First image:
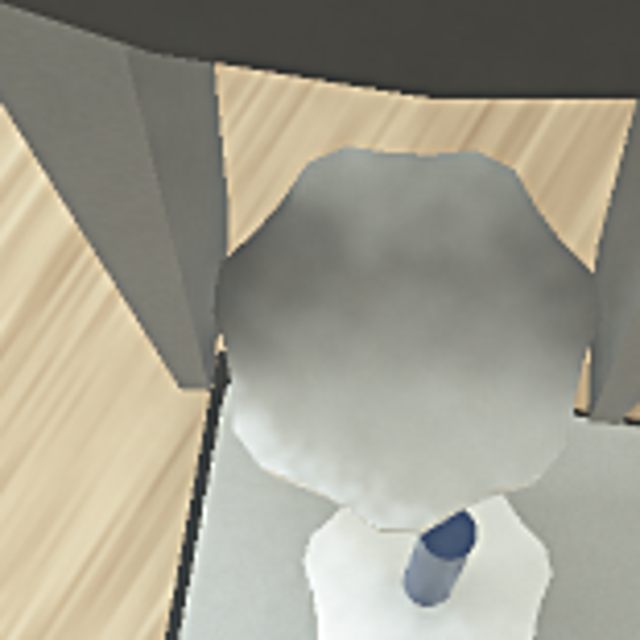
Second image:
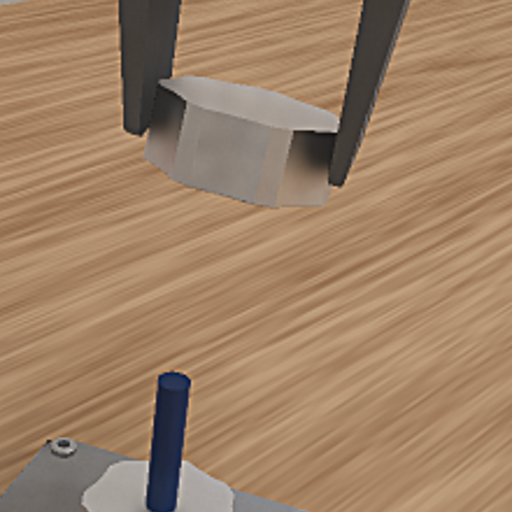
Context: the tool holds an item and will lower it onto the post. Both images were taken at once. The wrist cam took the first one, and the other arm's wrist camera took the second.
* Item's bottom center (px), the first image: [407, 352]
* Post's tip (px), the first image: [449, 532]
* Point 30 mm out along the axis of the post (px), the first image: [474, 472]
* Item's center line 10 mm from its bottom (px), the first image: [406, 337]
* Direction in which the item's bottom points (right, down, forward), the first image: [0.00, 0.05, 1.00]
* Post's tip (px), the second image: [174, 380]
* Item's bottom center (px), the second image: [236, 177]
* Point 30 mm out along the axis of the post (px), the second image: [188, 252]
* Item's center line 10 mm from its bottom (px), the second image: [249, 123]
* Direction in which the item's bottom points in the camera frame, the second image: [-0.23, 0.90, 0.36]
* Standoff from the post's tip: 50.3 mm
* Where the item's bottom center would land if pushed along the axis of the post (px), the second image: [207, 405]
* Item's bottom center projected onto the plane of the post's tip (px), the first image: [379, 478]
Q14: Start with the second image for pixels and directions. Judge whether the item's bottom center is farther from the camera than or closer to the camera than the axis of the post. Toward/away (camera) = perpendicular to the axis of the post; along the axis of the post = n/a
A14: Closer
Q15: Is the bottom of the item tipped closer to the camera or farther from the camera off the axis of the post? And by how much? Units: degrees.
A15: Closer, 9 deg
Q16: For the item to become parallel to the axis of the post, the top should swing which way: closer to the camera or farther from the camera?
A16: Closer
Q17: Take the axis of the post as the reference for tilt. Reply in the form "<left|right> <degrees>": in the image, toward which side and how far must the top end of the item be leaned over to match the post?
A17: left 6
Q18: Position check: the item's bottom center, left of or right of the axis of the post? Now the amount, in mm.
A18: Right, 7.4 mm
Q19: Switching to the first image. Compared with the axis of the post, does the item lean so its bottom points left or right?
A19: Right
